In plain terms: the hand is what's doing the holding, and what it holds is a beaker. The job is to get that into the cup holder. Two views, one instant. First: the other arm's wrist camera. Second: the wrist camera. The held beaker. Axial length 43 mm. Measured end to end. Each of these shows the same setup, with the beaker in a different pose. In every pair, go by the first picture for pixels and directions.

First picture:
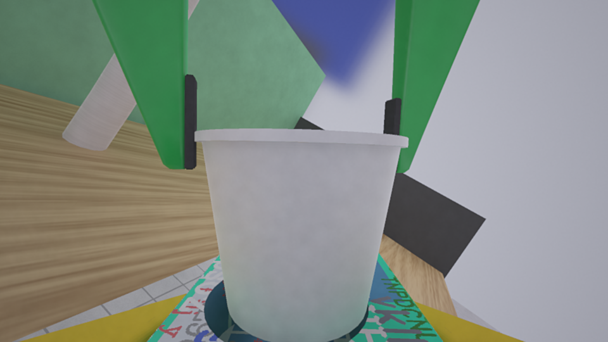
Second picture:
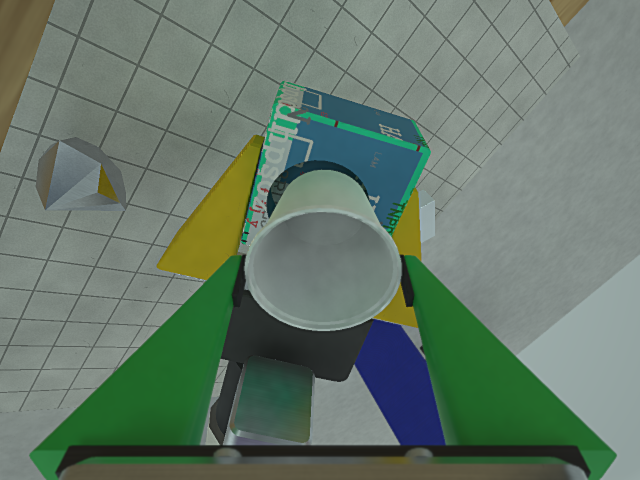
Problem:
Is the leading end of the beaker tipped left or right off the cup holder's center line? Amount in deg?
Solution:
right, 0.3 degrees

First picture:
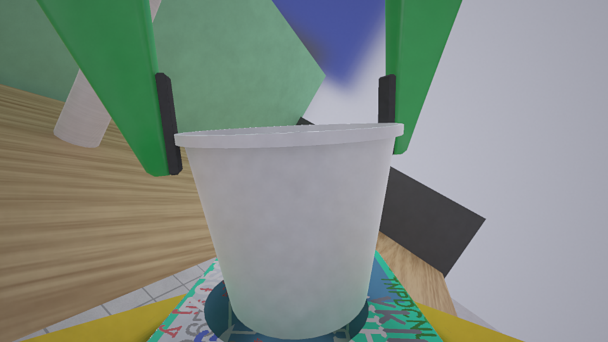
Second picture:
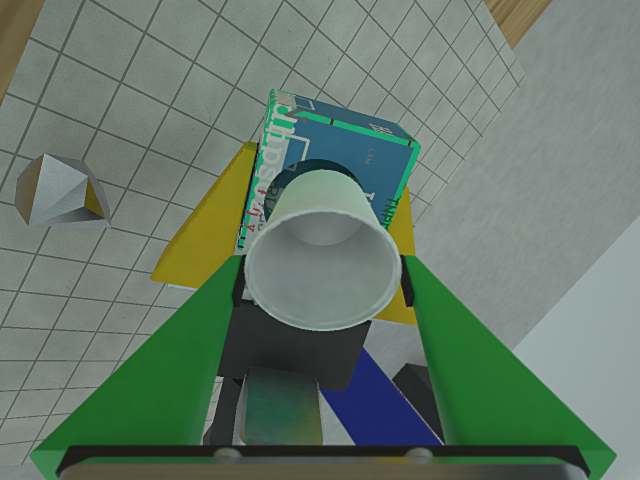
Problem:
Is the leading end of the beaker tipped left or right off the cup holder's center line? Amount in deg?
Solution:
right, 4.5 degrees
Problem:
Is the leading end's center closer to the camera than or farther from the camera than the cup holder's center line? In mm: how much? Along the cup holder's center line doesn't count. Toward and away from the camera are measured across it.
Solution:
farther, 1.0 mm
